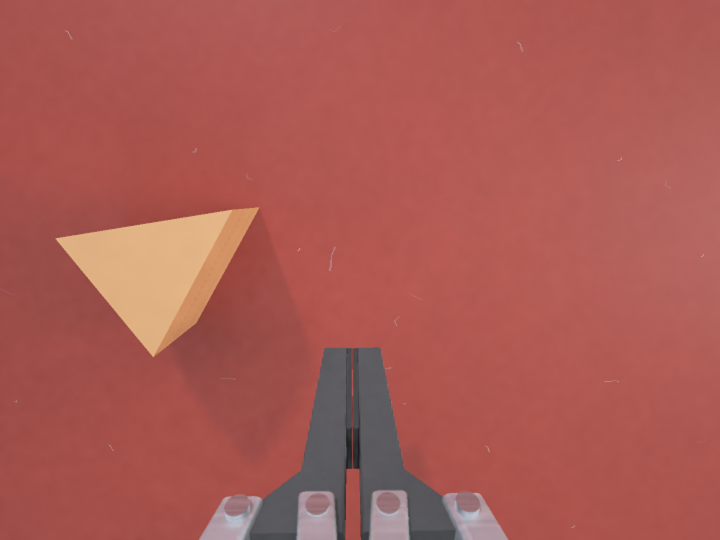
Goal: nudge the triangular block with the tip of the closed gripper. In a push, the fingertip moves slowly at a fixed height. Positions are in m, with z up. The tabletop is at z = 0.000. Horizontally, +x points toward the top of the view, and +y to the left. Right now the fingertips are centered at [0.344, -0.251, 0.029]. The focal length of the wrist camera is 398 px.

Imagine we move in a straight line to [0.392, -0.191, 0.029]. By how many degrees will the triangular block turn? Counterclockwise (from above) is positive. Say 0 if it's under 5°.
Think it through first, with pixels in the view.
The push goes from [352, 365] to [156, 219].
In the view, it goes mostly left.
The center of mass is at [172, 261]. Projected to the push's height, it's at [157, 266].
The push's line passes above the center of mass.
Pushing left, above the center of mass, turns it counterclockwise.
Answer: 48
